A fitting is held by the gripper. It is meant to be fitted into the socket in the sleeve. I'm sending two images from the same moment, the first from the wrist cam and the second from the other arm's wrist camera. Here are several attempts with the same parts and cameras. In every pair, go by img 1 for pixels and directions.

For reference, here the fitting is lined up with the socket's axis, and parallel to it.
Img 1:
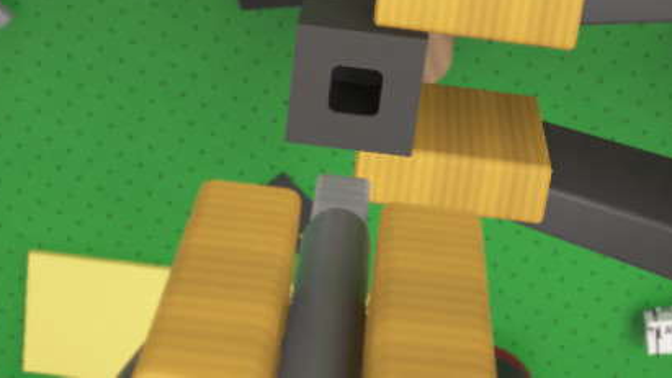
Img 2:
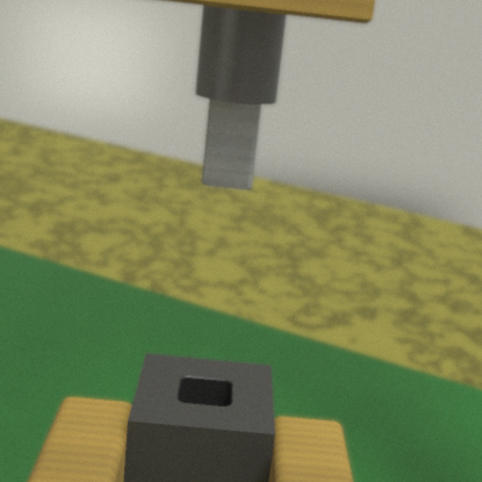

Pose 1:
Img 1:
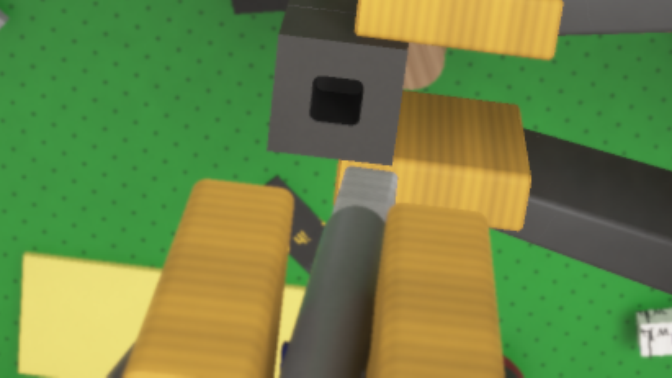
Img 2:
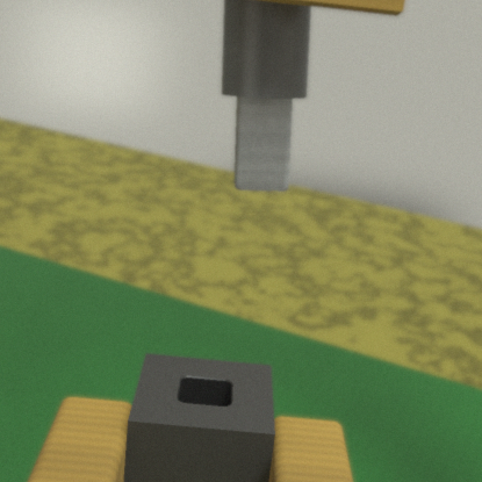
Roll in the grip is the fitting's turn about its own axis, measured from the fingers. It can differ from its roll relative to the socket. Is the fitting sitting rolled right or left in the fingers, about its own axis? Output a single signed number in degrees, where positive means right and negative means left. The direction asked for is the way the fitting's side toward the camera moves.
-2.2

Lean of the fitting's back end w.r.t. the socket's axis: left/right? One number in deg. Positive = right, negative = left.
-5.4

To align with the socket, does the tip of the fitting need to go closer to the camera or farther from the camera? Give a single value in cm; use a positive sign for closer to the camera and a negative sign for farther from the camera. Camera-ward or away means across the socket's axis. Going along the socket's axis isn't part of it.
-0.39

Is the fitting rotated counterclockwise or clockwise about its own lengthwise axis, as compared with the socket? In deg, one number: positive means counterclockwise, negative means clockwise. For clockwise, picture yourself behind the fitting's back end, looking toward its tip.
2.0
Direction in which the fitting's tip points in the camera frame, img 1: [0.12, -0.35, 0.93]

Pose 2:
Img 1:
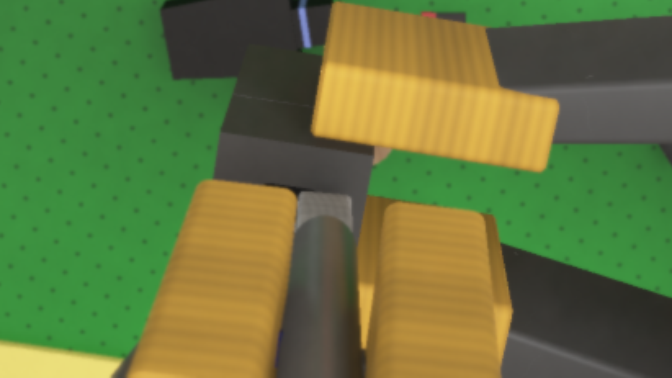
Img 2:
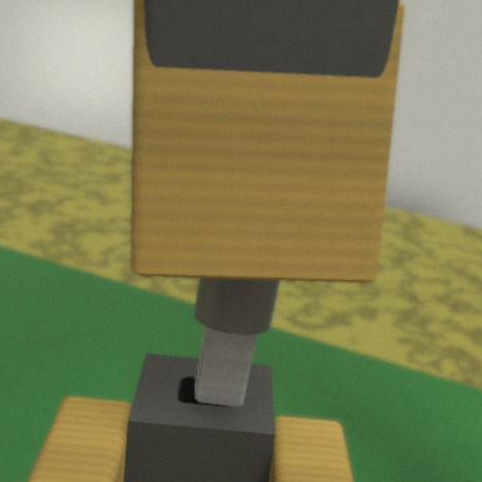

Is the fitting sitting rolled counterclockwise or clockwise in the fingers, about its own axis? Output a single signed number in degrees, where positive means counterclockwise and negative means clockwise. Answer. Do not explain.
0.2

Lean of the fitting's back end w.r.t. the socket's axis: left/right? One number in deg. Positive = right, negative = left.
1.8

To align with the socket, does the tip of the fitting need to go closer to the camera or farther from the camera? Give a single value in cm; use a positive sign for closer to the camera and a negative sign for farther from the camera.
-0.15

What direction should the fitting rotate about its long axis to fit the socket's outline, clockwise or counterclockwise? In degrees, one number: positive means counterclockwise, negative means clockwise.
-2.9
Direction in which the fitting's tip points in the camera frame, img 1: [-0.06, -0.19, 0.98]

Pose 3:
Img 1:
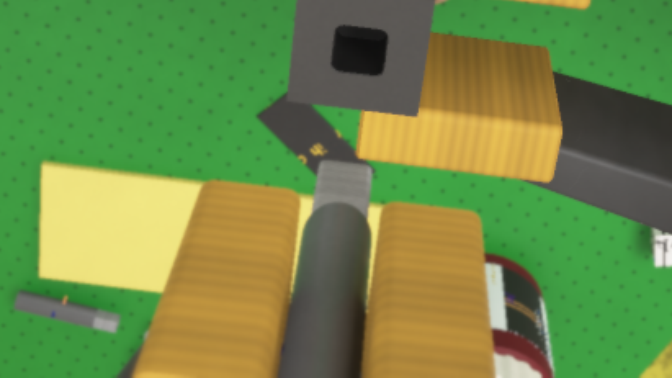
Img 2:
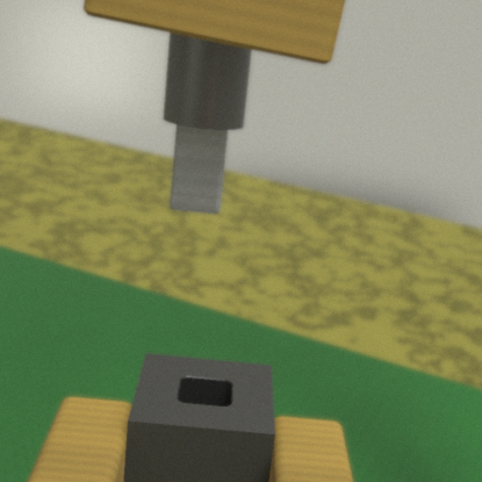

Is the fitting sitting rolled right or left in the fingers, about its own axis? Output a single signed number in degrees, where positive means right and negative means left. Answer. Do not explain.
0.0

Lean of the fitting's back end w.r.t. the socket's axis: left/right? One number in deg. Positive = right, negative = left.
0.0

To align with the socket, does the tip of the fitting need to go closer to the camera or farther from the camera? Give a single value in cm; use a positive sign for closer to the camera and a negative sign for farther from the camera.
0.36

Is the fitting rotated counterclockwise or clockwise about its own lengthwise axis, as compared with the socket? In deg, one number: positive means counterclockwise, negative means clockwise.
0.1
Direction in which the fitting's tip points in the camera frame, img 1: [0.03, -0.38, 0.92]

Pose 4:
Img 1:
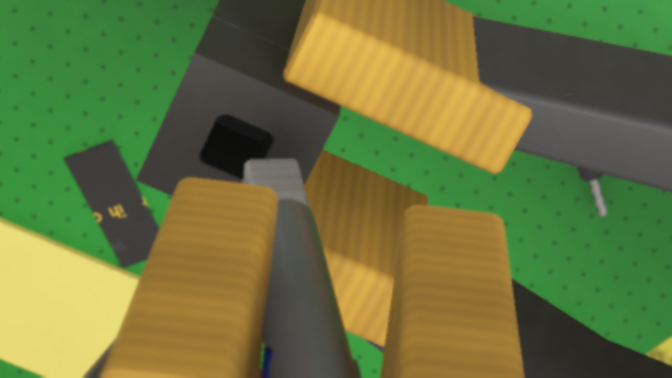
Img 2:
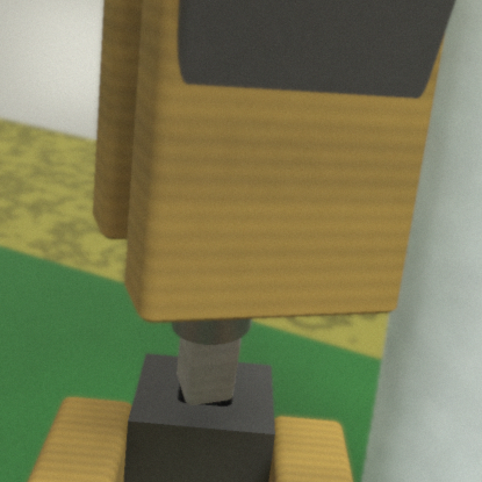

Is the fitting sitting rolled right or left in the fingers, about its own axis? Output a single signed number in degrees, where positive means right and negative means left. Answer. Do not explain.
-0.2

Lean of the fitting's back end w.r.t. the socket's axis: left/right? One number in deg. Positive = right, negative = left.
15.4

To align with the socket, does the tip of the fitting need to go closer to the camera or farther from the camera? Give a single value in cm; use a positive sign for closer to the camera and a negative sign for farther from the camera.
0.10

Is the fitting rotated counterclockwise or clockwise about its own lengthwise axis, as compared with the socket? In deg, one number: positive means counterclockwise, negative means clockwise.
19.2
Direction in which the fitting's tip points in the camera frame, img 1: [-0.23, -0.39, 0.89]

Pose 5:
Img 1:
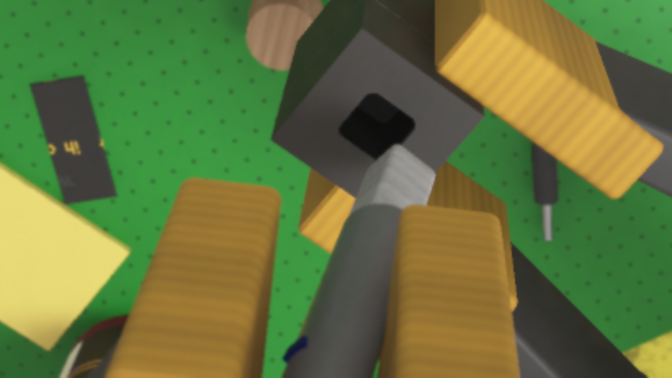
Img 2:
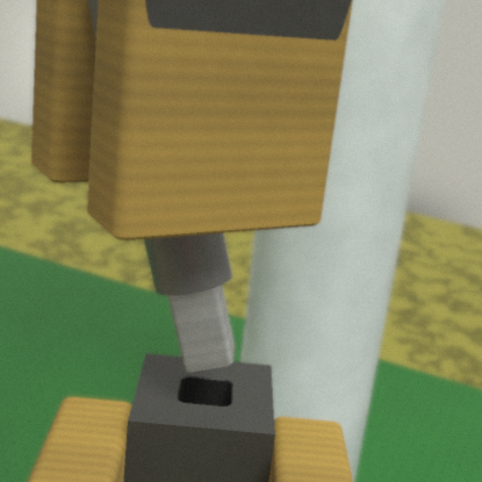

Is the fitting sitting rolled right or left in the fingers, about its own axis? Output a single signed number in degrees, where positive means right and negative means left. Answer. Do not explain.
30.5

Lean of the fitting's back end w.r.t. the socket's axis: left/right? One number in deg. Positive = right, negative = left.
-12.0

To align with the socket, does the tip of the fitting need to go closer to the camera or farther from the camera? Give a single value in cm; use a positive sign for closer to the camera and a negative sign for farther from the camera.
0.19

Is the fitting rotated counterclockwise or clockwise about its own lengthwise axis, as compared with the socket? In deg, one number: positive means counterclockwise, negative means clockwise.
-1.4
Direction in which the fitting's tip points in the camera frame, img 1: [0.23, -0.48, 0.85]
